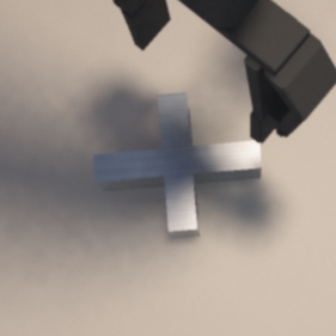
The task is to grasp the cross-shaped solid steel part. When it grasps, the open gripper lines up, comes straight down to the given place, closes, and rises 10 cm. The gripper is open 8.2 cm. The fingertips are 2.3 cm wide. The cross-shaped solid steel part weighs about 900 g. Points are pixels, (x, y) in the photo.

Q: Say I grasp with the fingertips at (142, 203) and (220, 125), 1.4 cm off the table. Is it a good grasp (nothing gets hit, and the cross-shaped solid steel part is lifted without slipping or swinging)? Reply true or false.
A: true
